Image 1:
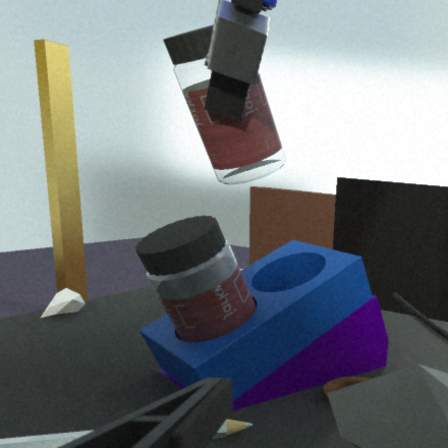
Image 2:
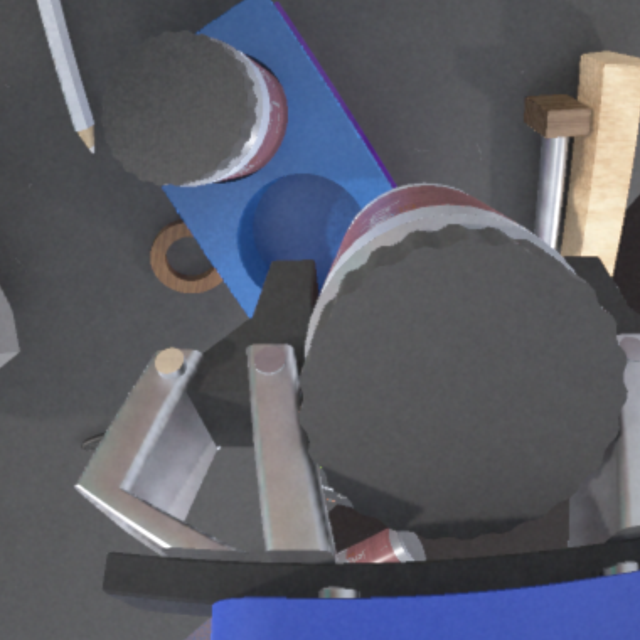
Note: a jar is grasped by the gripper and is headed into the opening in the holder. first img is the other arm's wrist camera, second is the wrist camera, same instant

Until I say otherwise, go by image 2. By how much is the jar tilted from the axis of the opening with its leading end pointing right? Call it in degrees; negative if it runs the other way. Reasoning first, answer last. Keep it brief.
Leading end at (424, 268)
50 mm back along its center line: (445, 334)
If it were straight, that would be at (452, 333)
The difference has a component of 6.3 px left
At about 5.99 px/mm, that's 6.3 / 5.99 = 1.1 mm
Its tail end leans asin(1.1 / 50) = 1° that way, so its leading end points right
So: +1

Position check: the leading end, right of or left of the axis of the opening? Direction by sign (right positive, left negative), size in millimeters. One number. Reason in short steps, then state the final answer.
Leading end at (424, 268), opening at (302, 240)
Gap along the axis ≈ 52.5 mm
Pushed straight in, it lands at (410, 235)
Its miss has a component of 108.8 px right
Scale that way ≈ 2.92 px/mm
Offset = 108.8 / 2.92 = 37.3 mm
So: +37.3
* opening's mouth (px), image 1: (288, 271)
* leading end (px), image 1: (253, 171)
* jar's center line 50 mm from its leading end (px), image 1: (221, 83)
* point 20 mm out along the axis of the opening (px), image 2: (294, 250)
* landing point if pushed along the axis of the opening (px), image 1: (281, 248)
